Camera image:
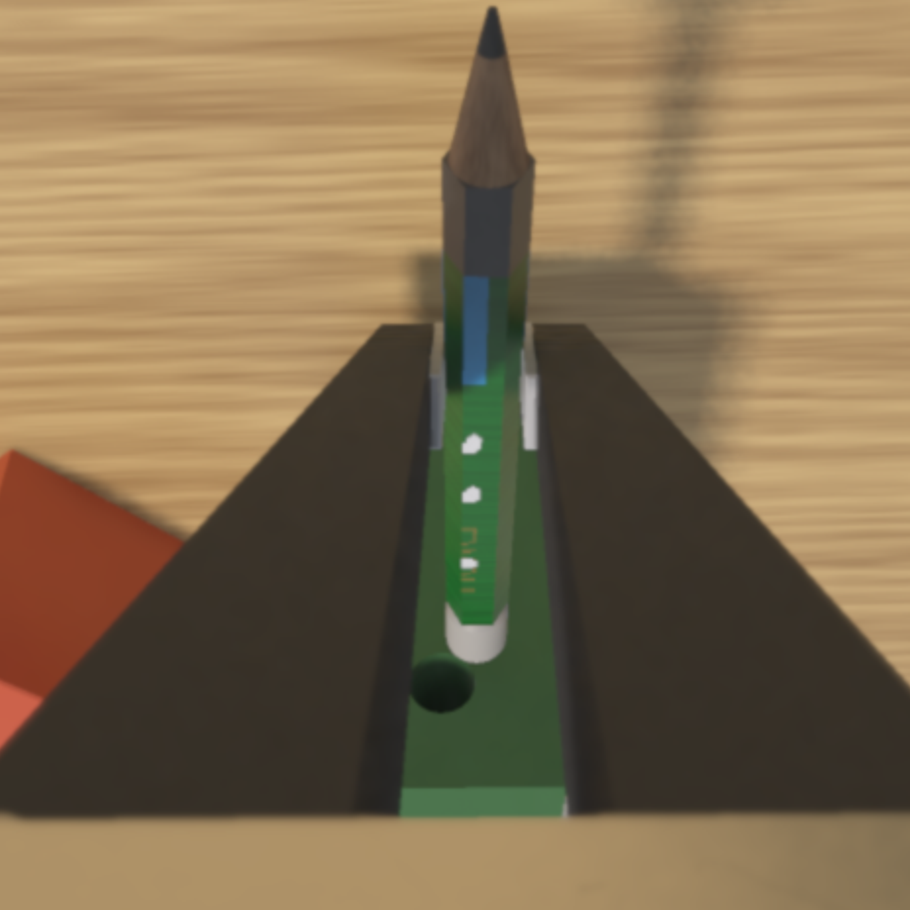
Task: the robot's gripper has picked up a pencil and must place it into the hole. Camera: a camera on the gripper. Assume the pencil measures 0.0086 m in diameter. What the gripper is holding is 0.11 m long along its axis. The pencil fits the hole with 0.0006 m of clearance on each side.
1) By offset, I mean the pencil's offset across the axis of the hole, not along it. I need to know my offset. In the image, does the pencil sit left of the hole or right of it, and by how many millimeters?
Right of it, 5.0 mm
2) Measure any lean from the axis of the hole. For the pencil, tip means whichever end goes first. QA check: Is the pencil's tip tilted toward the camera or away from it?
The tip is tilted 3.3° away from the camera.
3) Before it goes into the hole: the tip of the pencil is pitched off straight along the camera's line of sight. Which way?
Away from the lens
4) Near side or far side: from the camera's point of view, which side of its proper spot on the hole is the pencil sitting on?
Far side
